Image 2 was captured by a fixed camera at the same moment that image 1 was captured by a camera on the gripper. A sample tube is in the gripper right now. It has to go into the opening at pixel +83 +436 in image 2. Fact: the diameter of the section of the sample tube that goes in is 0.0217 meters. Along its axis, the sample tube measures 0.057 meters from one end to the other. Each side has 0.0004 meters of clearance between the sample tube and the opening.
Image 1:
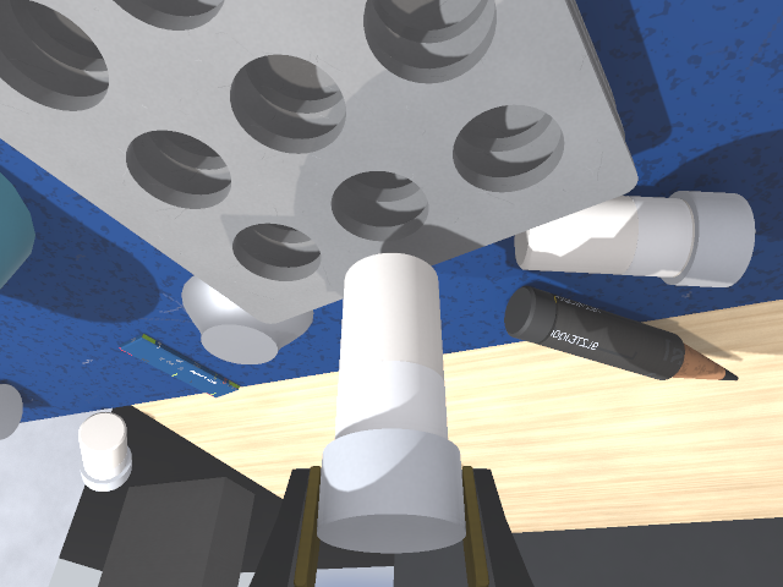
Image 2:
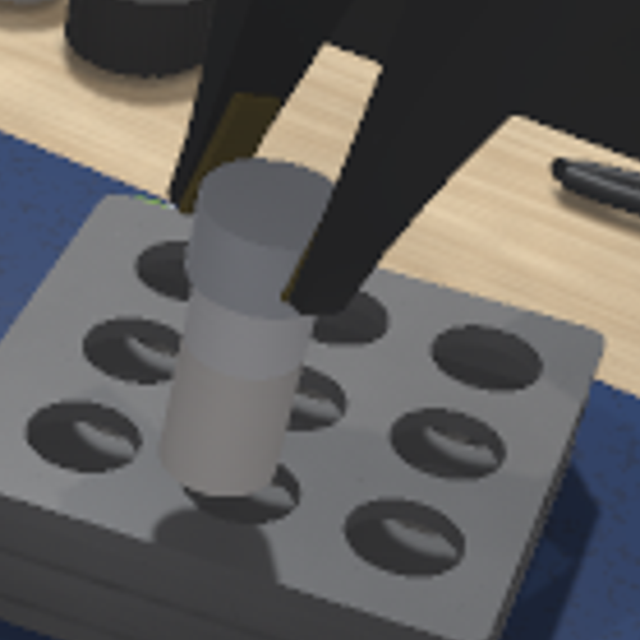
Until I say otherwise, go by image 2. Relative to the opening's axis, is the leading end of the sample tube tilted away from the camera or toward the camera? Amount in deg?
away, 2°
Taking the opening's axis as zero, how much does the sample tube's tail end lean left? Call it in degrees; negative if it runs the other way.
-1
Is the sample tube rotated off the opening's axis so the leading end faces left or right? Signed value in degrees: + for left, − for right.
1
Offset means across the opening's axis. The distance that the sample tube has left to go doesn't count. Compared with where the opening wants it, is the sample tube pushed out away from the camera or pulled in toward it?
Pulled in
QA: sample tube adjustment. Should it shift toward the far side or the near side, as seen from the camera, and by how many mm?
Far side, 17.1 mm
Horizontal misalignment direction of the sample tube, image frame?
right
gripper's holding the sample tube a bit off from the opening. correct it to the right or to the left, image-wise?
to the left
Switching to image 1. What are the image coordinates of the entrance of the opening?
(277, 254)
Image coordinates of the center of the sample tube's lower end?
(391, 279)
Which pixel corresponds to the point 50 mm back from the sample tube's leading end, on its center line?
(391, 497)
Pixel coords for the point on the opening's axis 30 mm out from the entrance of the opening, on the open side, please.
(255, 355)
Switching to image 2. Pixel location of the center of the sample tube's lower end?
(216, 461)
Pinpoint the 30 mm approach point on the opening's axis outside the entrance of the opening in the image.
(103, 306)
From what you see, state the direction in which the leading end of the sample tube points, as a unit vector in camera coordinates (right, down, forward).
[-0.06, 0.71, 0.70]
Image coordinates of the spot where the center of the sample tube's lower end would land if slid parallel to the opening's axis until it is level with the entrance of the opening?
(206, 513)
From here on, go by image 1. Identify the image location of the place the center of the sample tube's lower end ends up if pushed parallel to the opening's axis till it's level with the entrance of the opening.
(393, 241)
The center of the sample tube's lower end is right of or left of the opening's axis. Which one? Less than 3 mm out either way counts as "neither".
right
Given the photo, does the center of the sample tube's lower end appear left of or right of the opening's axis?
right
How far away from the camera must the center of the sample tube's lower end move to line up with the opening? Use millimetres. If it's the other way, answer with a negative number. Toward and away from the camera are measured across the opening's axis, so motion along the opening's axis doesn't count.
11.3
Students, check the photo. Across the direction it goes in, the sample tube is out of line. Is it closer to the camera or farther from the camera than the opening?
Closer
